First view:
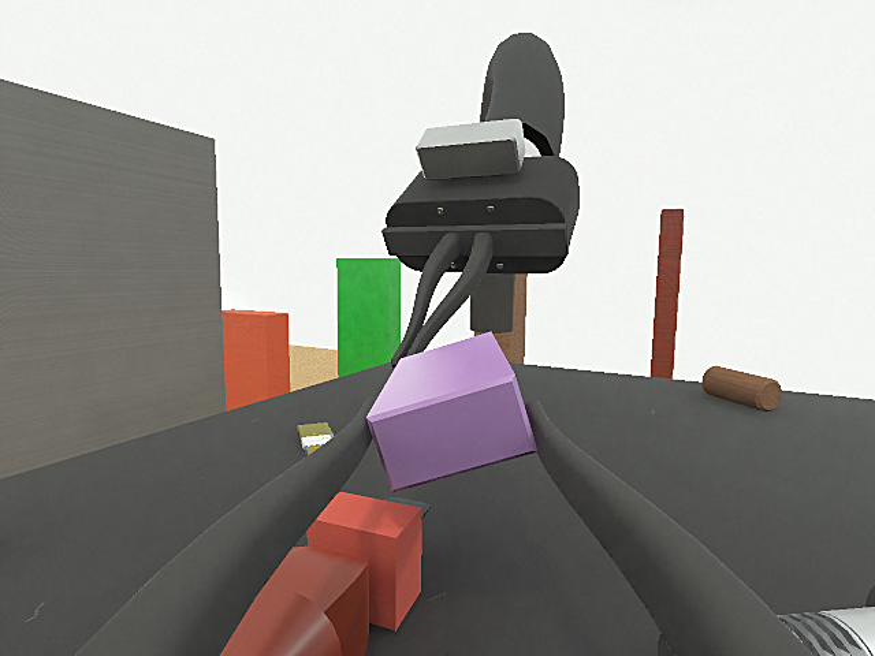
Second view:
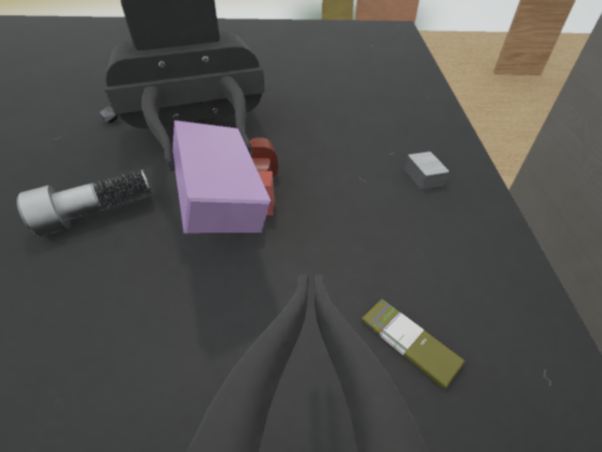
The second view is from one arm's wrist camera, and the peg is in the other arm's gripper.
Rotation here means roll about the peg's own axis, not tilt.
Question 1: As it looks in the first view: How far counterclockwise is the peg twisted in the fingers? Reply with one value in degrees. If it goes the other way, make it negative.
18
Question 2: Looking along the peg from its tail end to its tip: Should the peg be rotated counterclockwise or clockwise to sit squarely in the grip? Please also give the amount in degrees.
18° clockwise
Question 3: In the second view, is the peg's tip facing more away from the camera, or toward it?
toward
